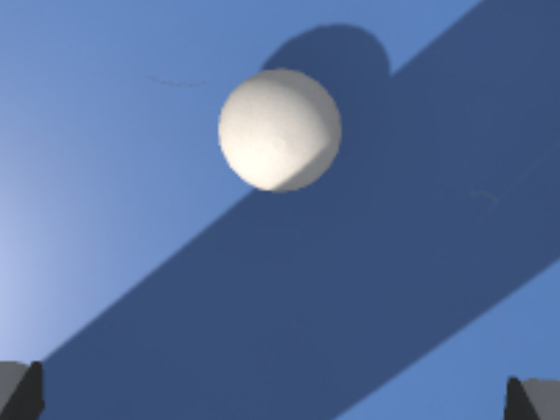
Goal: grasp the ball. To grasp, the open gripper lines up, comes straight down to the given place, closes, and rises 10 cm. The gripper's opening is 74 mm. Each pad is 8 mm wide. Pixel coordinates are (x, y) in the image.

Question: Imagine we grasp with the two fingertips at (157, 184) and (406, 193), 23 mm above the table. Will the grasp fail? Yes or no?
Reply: Yes
